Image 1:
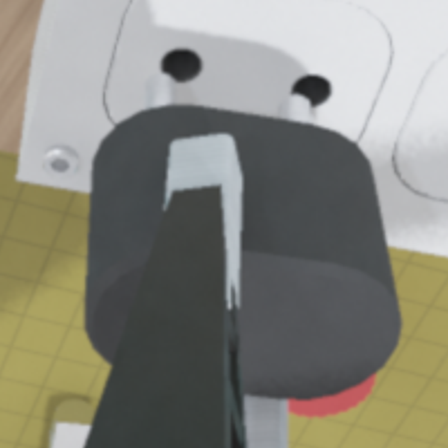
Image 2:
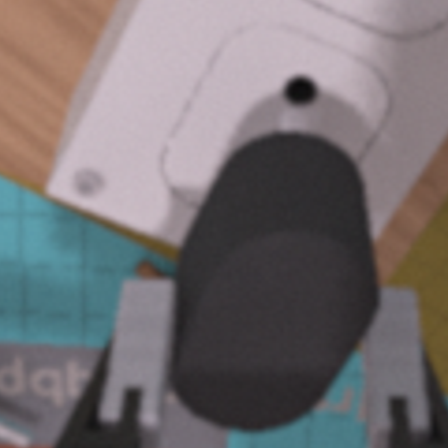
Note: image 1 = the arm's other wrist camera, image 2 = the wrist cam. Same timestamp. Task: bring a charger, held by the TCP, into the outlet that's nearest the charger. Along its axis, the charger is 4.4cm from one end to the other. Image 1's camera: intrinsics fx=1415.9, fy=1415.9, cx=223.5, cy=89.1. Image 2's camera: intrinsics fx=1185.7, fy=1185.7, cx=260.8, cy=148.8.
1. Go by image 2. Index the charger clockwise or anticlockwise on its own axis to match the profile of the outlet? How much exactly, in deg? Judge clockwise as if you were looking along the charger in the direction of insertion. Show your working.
Across its tip, its midline runs from [256, 159] to [279, 168]
Matched to the outlet, that would run from [256, 159] to [278, 168]
So it's rolled about 2° anticlockwise
So: 2° clockwise
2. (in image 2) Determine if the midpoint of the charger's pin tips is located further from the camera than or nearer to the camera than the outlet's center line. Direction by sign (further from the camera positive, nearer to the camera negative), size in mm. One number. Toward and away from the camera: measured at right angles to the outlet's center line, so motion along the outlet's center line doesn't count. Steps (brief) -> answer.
Image 2: tip at [267, 164], outlet at [274, 135]
Image 1: tip at [227, 95], outlet at [247, 78]
Let g be the gap along the axis, d the offset away from image 2's camera, and s the offset to the right in image 2
s ≈ -1.2 mm
In image 2 it looks 4.7 mm out along the axis: 0.52 g + 0.85 d = 4.7
In image 1 it looks -2.9 mm across the axis (right is positive): -0.99 d + 0.14 s = -2.9
Solving: g = 4.5 mm, d = 2.8 mm
So: 2.8
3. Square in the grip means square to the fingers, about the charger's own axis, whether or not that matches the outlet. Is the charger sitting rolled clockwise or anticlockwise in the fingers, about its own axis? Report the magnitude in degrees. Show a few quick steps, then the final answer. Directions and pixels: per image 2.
Across its tip, its midline runs from [256, 159] to [279, 168]
Square in the fingers, that would run from [255, 163] to [280, 164]
So it's rolled about 23° clockwise
So: 23° clockwise
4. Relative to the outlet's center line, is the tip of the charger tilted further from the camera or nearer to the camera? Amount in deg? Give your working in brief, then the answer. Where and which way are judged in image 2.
Tip at [267, 164]
30 mm back along its center line: [270, 276]
If it were straight, that would be at [269, 277]
The difference has a component of 0.5 px nearer to the camera
At about 5.5 px/mm, that's 0.5 / 5.5 = 0.1 mm
Its rear end leans asin(0.1 / 30) = 0° that way
So: 0°
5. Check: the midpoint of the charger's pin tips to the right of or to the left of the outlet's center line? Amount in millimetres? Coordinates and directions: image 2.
1.2 mm left
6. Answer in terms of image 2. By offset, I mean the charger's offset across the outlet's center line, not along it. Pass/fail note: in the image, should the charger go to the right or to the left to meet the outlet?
To the right
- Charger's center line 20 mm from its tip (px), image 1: [234, 190]
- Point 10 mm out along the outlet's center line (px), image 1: [250, 122]
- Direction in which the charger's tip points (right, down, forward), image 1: [-0.04, -0.60, 0.80]
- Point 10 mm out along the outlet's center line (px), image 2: [274, 168]
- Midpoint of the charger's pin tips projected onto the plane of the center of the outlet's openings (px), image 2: [267, 149]
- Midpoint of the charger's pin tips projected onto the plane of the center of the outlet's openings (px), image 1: [226, 75]
